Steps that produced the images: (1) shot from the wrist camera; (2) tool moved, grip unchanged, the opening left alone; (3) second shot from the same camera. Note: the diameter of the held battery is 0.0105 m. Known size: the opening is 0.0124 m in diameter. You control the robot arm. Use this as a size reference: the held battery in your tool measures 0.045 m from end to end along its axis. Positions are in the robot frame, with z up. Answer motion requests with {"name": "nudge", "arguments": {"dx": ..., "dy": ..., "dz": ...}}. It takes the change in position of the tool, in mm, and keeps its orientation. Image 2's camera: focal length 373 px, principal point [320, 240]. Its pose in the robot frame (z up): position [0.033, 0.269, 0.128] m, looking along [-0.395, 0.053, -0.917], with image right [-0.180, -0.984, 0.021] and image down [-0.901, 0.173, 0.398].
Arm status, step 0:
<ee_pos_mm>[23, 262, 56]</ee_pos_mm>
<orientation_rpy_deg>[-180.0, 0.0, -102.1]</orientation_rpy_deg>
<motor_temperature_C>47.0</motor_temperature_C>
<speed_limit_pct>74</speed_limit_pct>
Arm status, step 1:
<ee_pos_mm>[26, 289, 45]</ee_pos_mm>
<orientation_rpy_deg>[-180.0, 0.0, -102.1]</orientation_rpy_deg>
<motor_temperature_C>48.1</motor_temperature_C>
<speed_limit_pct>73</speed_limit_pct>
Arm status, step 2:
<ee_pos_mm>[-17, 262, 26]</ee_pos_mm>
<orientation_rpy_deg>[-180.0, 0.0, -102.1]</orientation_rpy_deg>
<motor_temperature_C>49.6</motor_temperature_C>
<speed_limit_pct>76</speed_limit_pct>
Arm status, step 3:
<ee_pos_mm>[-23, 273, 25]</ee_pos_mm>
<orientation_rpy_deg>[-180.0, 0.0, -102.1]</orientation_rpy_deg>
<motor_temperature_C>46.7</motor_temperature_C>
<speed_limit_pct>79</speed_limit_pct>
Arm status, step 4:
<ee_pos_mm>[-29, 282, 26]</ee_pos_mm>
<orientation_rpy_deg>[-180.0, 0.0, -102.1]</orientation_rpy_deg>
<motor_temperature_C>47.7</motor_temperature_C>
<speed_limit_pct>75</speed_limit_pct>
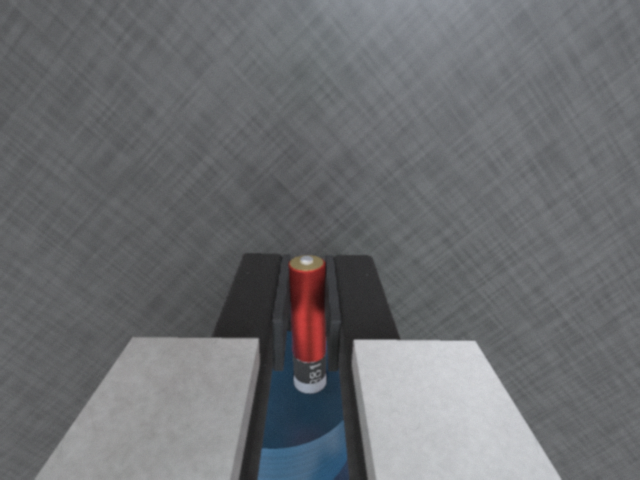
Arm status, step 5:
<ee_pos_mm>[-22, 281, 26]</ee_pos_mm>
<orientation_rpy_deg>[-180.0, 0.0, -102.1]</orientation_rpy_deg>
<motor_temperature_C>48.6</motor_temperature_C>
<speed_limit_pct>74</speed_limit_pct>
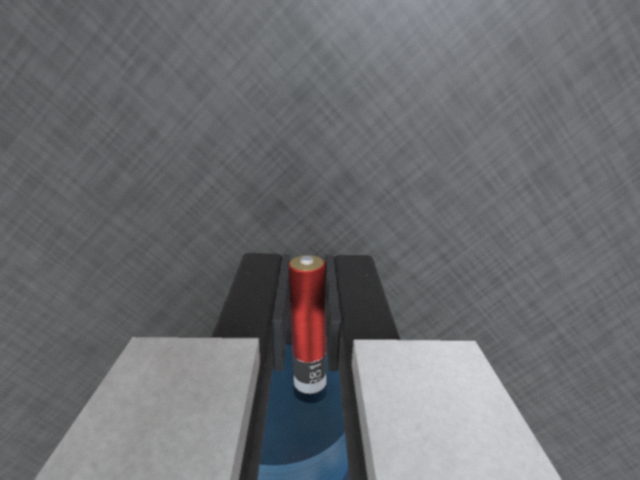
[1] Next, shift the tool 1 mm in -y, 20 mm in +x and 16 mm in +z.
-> {"name": "nudge", "arguments": {"dx": 20, "dy": -1, "dz": 16}}
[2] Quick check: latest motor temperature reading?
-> 48.6 C
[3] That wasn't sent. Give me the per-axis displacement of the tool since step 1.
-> [-48, -8, -19]
